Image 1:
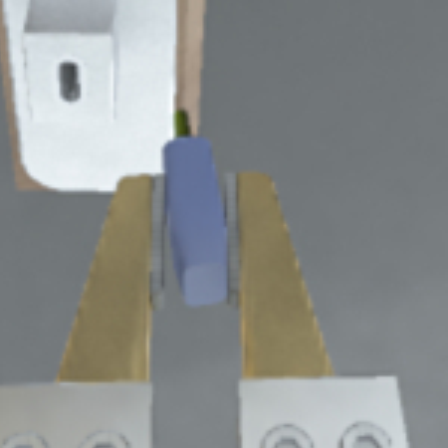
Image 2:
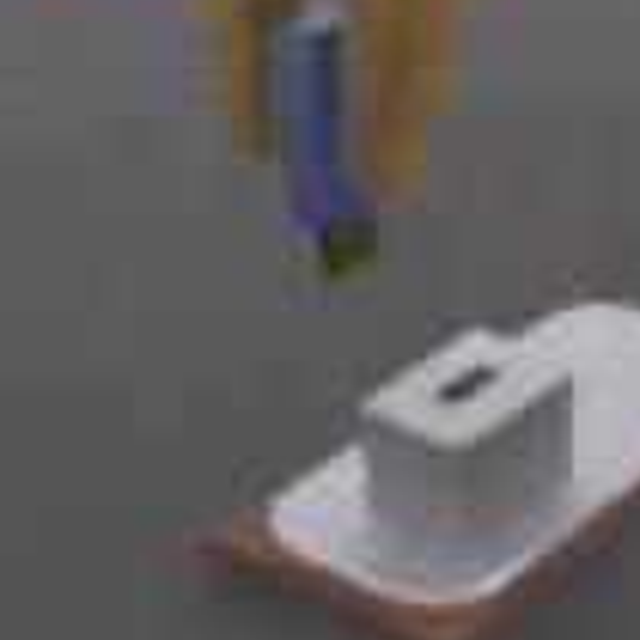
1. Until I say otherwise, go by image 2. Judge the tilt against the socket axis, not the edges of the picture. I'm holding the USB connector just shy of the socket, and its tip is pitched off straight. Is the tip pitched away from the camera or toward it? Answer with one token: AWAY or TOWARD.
TOWARD
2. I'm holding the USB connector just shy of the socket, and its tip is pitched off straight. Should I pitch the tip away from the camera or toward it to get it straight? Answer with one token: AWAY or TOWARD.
AWAY
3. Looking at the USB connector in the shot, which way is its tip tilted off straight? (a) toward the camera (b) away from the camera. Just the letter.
a
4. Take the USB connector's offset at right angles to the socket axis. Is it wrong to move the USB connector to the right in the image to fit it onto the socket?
No
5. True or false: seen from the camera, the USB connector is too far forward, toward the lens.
False
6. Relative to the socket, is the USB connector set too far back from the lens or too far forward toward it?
Too far back from the lens, 13.1 mm.
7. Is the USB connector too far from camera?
Yes
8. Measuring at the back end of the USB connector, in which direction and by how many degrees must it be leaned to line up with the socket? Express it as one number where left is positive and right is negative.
-6°
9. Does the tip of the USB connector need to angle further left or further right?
Further left
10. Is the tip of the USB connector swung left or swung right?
It's swung right.
